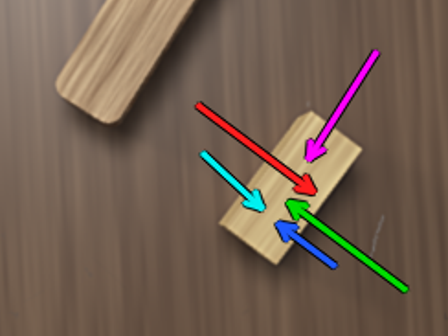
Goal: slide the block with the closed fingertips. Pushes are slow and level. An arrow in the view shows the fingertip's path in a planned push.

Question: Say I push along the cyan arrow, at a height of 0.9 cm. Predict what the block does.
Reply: It slides, and turns counterclockwise by about 30° (seen from above).
